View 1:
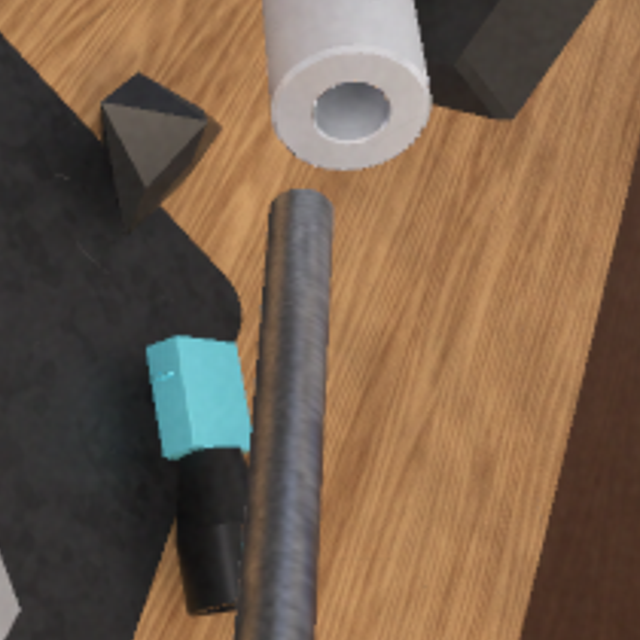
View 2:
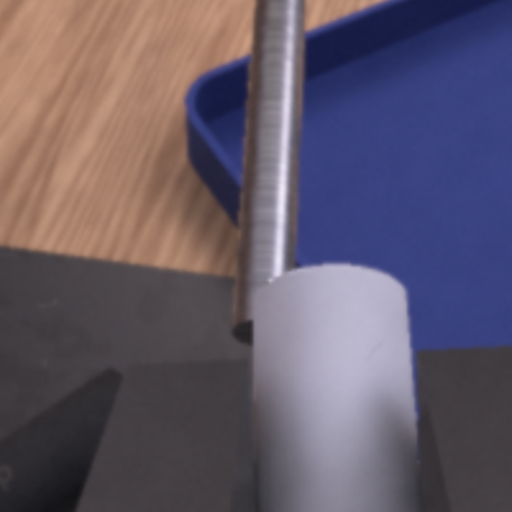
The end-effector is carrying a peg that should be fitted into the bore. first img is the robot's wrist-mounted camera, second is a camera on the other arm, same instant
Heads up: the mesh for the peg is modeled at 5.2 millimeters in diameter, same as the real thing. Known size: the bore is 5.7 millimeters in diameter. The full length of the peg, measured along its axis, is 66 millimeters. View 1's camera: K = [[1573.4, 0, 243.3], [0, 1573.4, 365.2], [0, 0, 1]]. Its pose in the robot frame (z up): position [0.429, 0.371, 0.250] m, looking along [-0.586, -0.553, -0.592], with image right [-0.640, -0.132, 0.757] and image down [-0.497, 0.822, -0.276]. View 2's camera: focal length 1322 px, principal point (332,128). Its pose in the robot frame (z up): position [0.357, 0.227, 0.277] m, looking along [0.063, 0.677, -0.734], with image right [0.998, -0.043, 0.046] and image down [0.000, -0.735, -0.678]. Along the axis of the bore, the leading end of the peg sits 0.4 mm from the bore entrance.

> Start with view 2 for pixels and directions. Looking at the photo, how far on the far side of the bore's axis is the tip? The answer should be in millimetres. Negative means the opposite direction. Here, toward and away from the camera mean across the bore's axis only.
8.7
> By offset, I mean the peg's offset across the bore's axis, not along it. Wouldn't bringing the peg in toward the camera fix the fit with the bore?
Yes
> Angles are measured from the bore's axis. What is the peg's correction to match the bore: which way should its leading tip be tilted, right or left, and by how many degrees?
Right, 4 degrees
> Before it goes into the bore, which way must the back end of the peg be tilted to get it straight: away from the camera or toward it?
The back end must be tilted 5° toward the camera.
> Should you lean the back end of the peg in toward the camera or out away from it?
toward
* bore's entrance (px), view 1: (351,113)
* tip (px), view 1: (301,212)
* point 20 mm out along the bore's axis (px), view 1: (375,304)
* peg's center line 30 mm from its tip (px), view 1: (282,516)
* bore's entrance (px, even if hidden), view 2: (329,295)
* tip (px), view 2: (262,333)
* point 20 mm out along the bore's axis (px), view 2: (319,83)
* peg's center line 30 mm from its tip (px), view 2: (277,58)
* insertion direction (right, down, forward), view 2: [0.05, 0.86, -0.51]
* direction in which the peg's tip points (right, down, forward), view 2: [-0.02, 0.82, -0.58]
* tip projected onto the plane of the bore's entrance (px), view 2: (262,338)
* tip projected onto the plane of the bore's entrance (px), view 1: (301,208)
